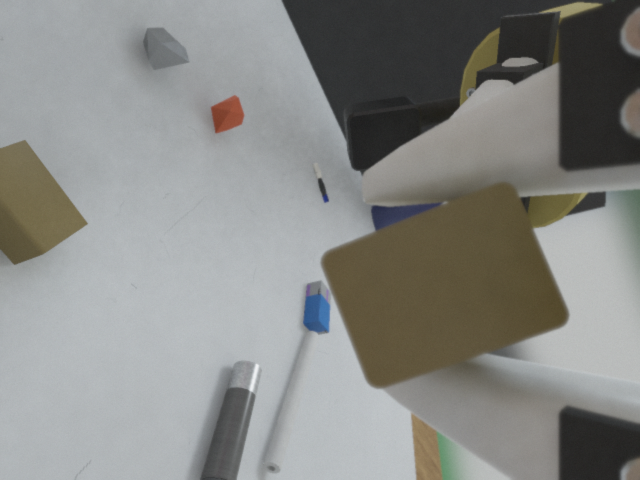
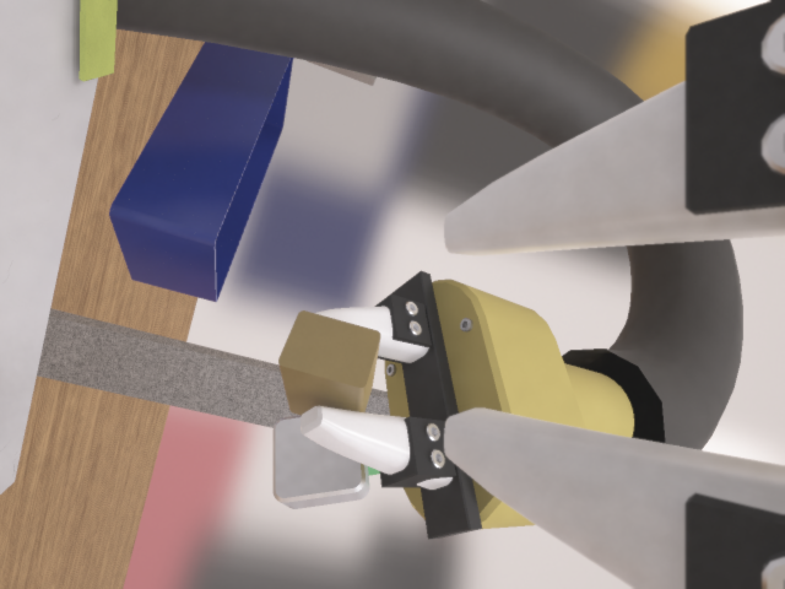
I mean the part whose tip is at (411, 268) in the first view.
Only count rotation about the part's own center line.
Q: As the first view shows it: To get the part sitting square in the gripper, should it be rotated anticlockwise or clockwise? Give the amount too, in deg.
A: clockwise, 21.8°

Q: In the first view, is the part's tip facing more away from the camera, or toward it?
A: away
